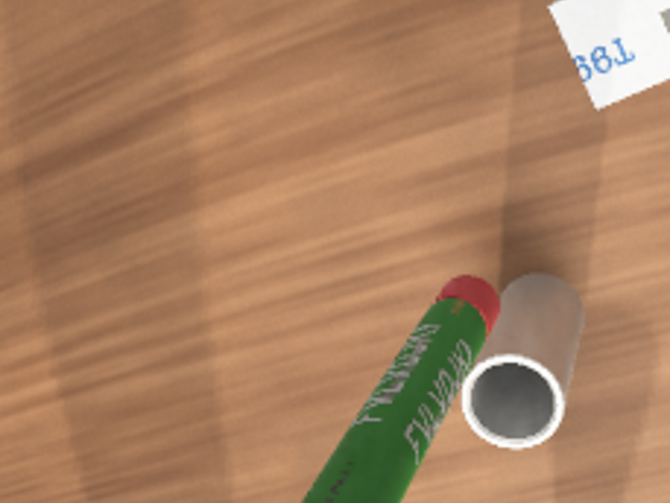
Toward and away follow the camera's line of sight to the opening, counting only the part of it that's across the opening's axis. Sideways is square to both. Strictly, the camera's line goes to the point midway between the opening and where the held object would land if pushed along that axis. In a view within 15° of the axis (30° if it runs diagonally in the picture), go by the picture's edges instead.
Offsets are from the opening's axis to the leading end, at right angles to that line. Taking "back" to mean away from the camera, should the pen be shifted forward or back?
back
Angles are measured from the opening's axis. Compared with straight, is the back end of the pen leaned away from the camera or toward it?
Away from the camera
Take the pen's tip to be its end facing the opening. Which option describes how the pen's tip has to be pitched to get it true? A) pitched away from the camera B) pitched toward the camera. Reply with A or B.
A
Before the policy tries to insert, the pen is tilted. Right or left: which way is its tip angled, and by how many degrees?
Right, 2.9 degrees
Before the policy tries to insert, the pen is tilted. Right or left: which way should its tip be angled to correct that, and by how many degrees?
Left, 2.9 degrees
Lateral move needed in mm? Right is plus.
14.1 mm
